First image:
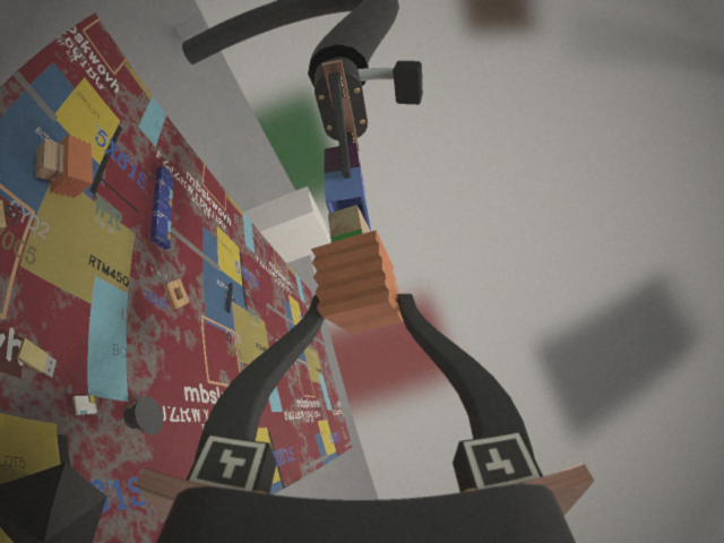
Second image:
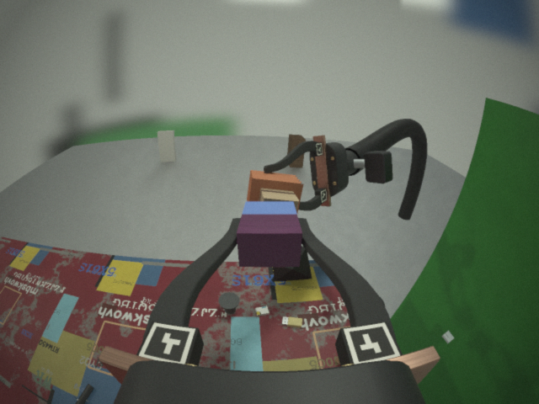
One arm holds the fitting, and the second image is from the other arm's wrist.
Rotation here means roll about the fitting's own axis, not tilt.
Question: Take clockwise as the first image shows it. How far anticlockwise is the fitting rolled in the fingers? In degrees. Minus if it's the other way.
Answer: 15
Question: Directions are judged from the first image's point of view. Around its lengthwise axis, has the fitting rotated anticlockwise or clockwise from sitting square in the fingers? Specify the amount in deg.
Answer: 15 degrees anticlockwise
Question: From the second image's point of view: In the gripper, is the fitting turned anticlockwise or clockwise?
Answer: Clockwise
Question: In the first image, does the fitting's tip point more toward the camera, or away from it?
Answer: Away
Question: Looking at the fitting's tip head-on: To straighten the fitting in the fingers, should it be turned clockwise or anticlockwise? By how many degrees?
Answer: 15 degrees anticlockwise
